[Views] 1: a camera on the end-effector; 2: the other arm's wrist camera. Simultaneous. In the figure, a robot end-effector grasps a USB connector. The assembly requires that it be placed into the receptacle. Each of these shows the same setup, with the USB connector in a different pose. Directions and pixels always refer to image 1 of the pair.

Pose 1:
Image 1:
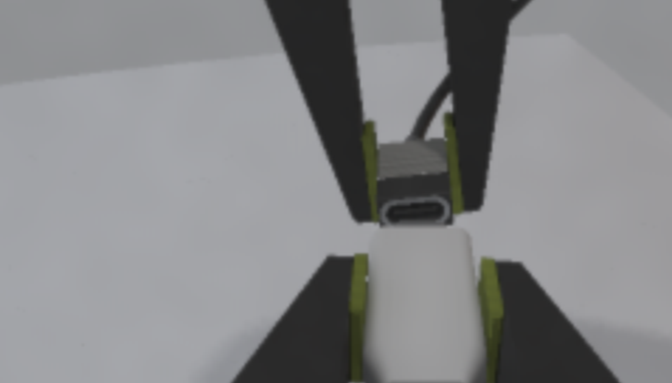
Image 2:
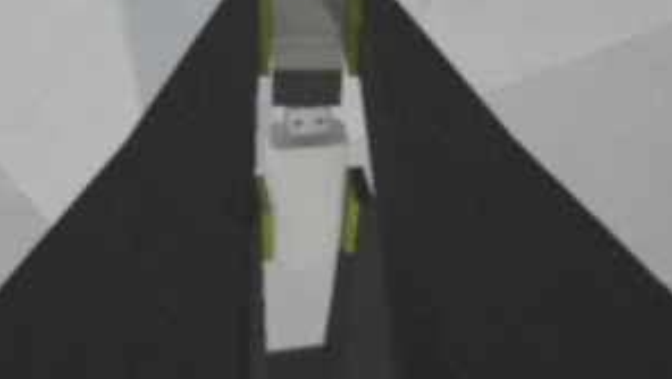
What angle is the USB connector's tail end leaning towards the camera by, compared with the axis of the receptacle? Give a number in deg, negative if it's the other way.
0

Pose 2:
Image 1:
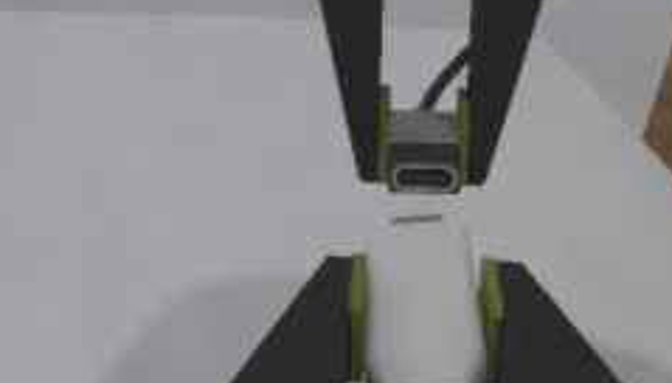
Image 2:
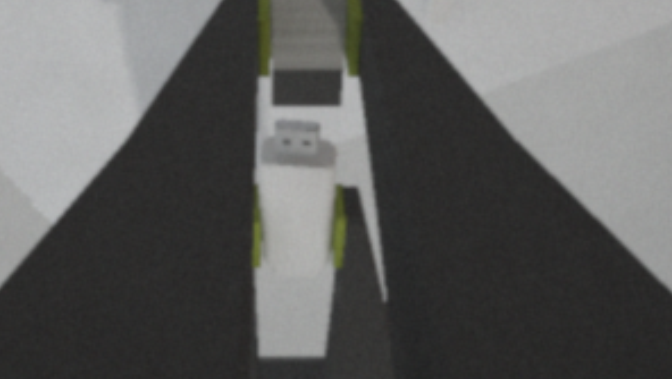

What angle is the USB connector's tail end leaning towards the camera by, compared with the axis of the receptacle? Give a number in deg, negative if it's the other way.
-2

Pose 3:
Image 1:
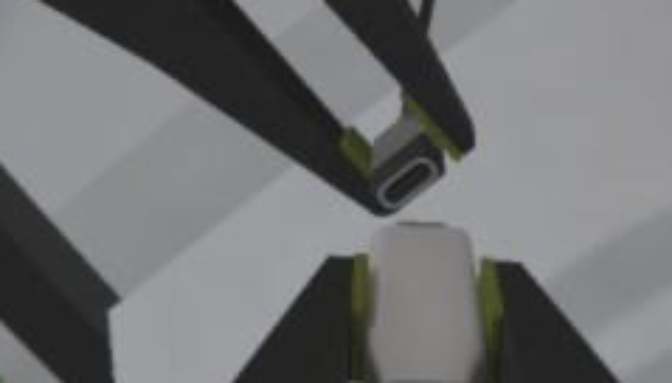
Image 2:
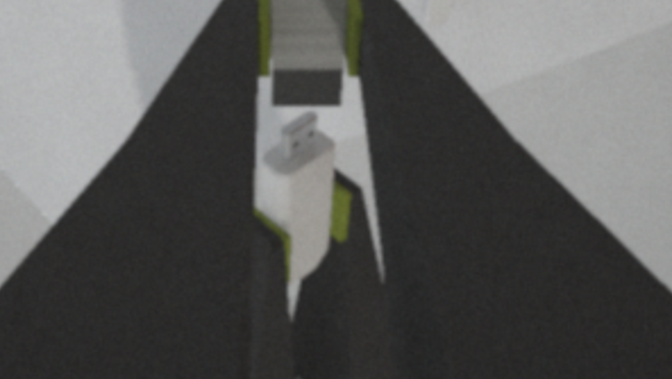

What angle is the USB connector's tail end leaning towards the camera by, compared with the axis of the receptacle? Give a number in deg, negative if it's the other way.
0

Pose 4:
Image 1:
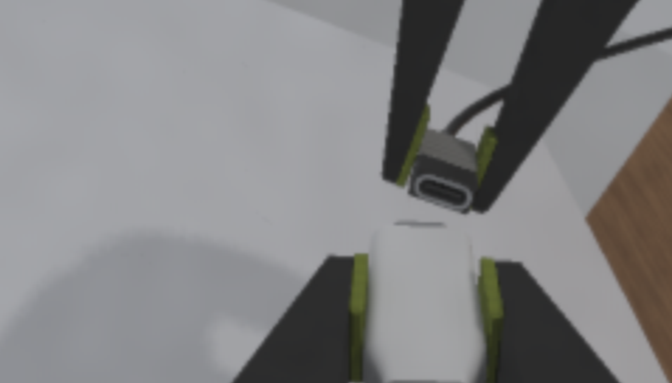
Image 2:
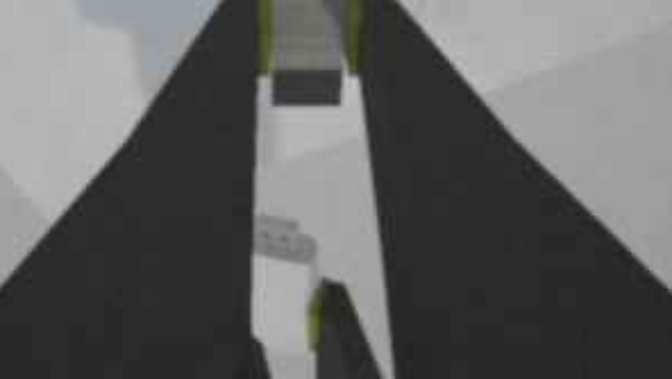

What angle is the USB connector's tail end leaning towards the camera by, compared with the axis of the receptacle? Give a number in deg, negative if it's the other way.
-1
